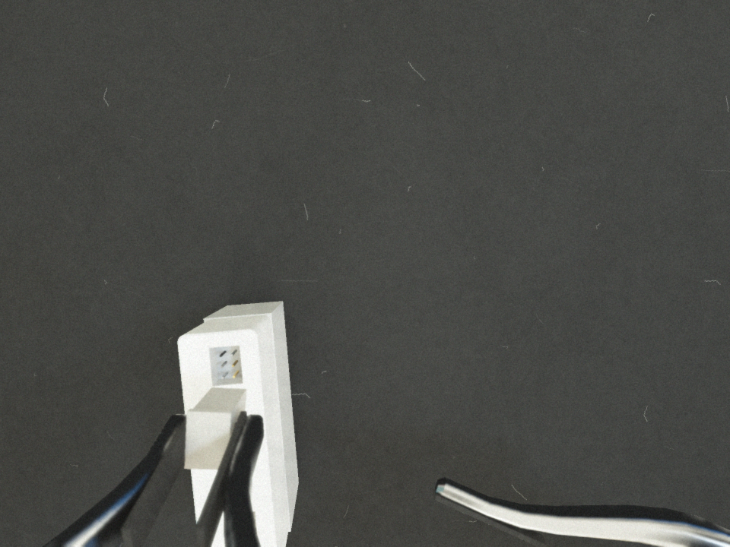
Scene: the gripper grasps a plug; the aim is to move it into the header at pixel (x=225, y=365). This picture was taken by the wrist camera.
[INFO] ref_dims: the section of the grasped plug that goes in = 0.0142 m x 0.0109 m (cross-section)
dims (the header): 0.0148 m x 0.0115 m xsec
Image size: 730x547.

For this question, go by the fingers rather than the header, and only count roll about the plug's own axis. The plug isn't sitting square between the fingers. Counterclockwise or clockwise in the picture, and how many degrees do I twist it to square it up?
Counterclockwise, 3°
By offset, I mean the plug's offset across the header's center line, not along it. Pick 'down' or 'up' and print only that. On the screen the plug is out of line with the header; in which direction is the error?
down
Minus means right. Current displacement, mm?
-7 mm
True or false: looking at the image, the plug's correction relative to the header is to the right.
False
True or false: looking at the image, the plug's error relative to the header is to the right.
True
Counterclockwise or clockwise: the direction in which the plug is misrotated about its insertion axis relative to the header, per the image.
clockwise
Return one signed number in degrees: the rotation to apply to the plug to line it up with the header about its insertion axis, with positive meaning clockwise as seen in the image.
-8
